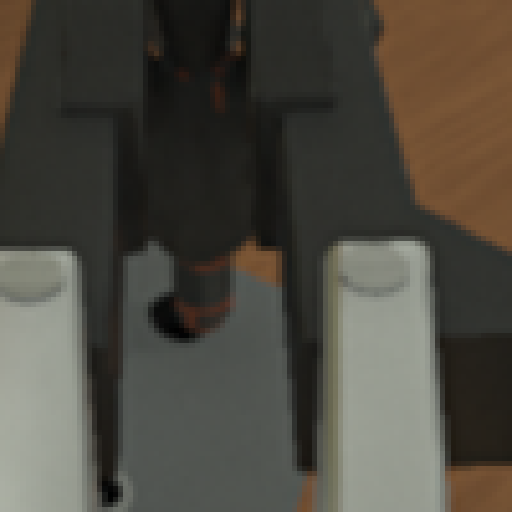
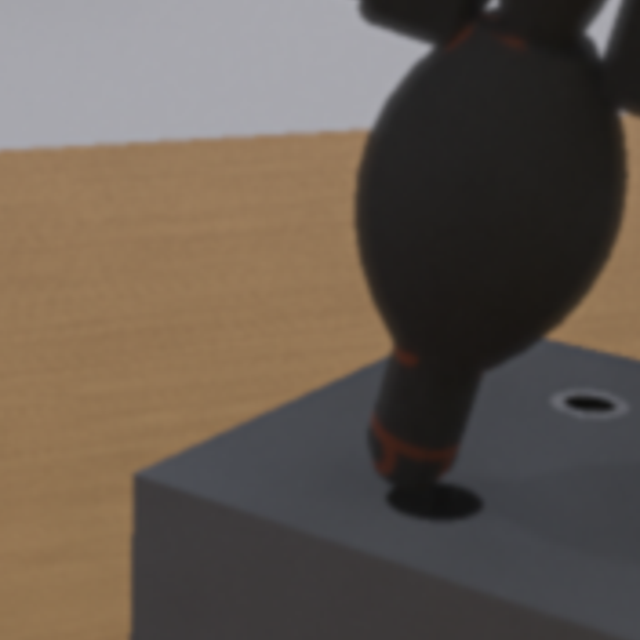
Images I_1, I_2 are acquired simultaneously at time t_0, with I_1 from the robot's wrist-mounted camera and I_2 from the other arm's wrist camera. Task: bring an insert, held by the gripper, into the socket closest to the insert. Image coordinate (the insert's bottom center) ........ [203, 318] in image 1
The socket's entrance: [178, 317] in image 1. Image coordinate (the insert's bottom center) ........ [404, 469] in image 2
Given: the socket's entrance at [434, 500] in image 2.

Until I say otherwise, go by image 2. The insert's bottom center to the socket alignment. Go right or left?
Right
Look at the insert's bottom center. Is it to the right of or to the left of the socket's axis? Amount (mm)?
Left, 2.1 mm
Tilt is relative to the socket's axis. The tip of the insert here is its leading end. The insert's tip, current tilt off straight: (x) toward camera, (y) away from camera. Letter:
y
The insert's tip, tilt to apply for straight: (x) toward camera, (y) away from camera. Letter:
x
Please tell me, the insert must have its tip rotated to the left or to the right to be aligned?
To the right.
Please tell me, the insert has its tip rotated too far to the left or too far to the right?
Too far to the left.
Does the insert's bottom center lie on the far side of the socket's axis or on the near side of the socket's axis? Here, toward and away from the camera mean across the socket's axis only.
Far side
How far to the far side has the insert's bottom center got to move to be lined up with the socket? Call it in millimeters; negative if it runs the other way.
-1.3
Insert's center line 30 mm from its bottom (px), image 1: [197, 80]
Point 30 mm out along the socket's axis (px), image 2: [451, 52]
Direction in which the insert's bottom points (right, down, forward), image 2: [-0.22, 0.91, 0.36]
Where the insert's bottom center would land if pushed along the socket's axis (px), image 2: [403, 490]
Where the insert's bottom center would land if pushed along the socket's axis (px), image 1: [199, 326]
